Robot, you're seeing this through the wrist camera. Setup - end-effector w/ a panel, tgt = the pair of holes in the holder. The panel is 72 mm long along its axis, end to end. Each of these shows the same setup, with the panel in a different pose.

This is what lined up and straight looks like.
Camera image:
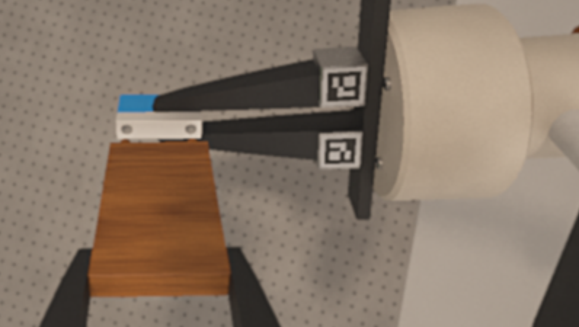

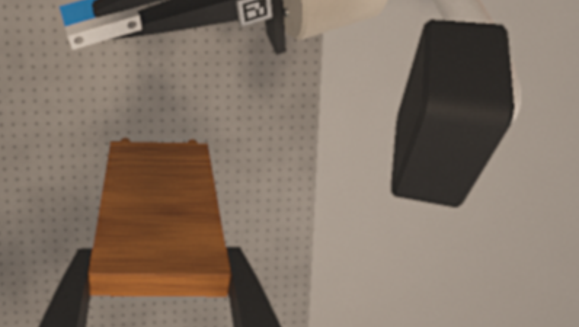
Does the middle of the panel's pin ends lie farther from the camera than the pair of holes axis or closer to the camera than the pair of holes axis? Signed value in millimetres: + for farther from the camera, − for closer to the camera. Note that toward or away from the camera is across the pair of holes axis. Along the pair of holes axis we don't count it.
2.8
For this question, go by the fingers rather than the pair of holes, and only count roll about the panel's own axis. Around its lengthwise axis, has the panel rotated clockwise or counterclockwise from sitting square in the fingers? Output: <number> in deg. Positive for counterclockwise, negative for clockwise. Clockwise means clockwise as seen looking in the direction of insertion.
-1.9
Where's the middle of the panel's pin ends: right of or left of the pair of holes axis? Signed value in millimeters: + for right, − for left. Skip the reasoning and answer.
4.8
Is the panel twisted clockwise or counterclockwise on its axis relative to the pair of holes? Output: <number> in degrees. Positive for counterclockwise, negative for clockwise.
-12.4
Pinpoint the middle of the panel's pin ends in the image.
[159, 141]
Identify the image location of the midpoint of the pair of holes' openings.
[105, 33]

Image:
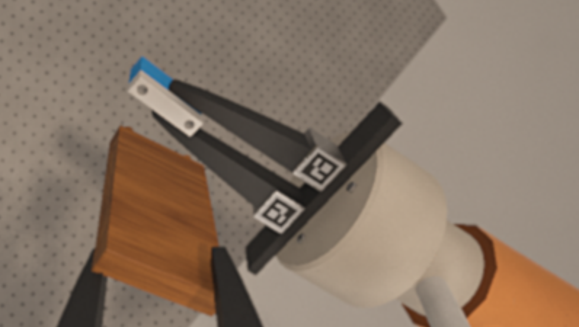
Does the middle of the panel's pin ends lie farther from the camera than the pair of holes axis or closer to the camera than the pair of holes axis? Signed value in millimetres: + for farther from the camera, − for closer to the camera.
5.0
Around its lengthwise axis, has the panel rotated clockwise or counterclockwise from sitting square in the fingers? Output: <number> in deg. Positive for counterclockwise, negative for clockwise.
-30.2
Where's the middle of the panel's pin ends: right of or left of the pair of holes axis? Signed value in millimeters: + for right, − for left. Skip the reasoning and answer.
-3.8
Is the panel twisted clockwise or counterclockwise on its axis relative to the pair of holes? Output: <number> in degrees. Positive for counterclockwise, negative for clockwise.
9.4
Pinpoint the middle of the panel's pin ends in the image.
[157, 144]
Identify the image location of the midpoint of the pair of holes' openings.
[166, 108]

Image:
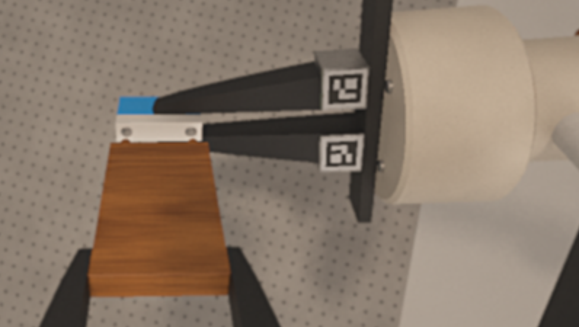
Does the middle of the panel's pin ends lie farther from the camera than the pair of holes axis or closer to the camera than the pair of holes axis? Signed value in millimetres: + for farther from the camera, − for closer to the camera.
-0.1
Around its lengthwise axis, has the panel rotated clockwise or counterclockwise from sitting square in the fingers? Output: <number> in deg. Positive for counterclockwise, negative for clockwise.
0.0
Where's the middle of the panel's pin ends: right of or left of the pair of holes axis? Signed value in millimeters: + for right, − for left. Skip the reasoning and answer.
0.1
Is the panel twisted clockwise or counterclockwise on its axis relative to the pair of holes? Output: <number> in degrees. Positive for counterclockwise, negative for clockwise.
0.0
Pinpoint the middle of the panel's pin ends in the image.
[159, 142]
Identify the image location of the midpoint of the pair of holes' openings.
[159, 132]

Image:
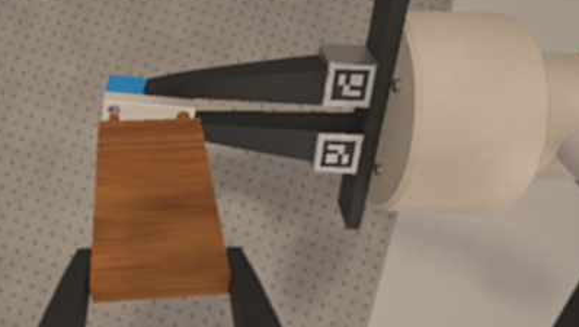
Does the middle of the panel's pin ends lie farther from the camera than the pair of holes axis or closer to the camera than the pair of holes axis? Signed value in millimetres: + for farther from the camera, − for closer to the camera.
-0.1
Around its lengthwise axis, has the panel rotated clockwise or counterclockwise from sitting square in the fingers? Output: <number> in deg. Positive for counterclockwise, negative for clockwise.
-0.3
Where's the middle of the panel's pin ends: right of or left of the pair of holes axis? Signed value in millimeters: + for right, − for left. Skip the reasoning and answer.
0.0
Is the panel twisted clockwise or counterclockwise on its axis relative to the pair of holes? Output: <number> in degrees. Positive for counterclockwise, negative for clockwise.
5.9
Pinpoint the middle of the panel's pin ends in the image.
[148, 115]
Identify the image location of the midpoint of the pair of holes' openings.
[148, 114]

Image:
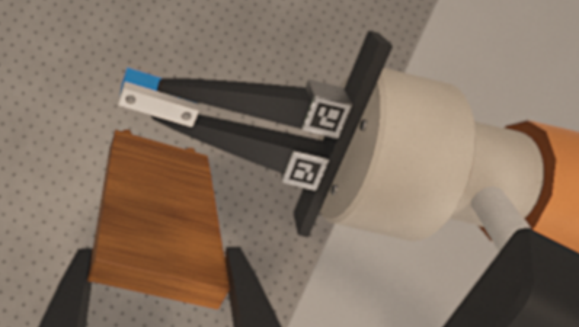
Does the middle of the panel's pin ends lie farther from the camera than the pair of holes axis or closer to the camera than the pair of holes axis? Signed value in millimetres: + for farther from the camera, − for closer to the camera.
0.0
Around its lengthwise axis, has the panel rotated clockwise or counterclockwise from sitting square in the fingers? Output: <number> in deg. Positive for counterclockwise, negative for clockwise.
-18.7
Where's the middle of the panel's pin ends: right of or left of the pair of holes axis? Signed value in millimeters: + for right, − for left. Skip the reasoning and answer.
0.0
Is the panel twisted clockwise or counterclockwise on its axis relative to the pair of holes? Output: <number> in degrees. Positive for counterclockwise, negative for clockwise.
0.0
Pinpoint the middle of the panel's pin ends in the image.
[158, 141]
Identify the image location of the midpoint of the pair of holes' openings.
[158, 108]

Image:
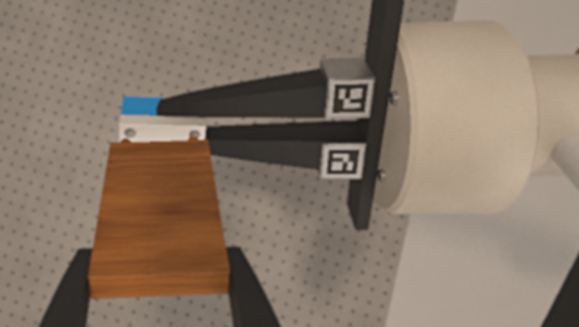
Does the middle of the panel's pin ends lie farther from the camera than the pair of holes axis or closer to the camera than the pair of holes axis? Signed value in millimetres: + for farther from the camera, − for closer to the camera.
-1.6
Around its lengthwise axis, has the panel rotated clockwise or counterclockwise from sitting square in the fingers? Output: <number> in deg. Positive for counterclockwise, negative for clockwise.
2.0
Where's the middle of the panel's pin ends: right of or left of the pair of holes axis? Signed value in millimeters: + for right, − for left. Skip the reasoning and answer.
-1.2
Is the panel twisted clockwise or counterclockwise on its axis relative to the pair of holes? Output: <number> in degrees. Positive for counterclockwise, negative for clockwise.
4.2
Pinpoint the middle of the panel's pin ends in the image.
[159, 140]
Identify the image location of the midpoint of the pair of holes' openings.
[162, 134]

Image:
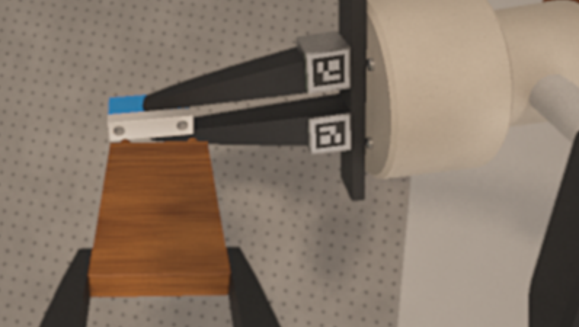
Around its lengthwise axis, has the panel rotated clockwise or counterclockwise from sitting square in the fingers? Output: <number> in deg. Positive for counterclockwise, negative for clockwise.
0.0
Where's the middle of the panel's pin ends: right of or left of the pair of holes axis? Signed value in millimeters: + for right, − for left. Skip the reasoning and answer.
2.6
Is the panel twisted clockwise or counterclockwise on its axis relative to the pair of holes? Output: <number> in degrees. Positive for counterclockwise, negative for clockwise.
-3.4
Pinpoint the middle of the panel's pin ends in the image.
[159, 141]
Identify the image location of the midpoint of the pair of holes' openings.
[151, 128]
